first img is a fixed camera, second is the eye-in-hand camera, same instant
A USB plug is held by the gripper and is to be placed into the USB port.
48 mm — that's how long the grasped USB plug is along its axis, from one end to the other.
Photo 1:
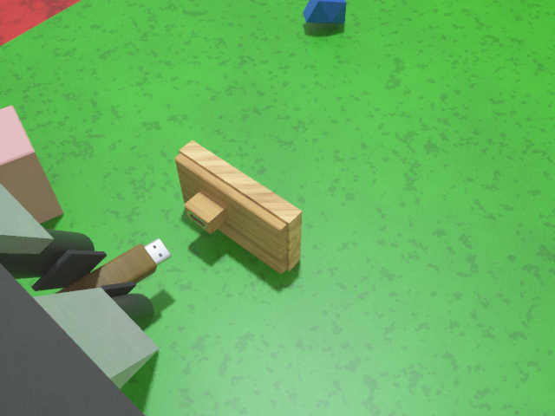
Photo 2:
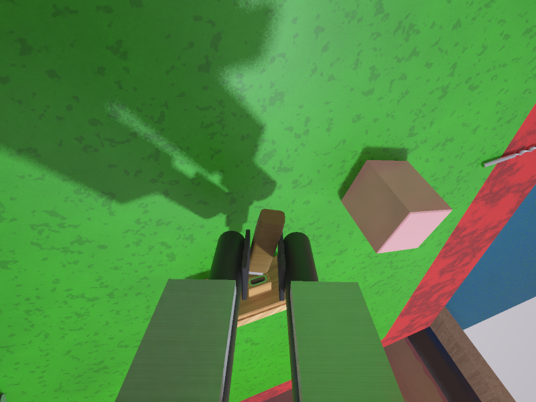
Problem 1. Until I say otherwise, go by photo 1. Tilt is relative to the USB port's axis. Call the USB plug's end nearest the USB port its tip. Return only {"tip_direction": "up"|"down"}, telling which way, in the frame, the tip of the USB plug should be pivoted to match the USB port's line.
{"tip_direction": "up"}

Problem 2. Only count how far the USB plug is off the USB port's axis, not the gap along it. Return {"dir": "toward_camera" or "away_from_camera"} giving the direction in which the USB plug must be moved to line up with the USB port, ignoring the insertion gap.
{"dir": "away_from_camera"}

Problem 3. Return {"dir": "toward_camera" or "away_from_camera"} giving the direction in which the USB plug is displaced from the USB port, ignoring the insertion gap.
{"dir": "toward_camera"}

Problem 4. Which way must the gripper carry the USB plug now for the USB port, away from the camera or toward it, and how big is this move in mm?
Away from the camera, 5.8 mm.
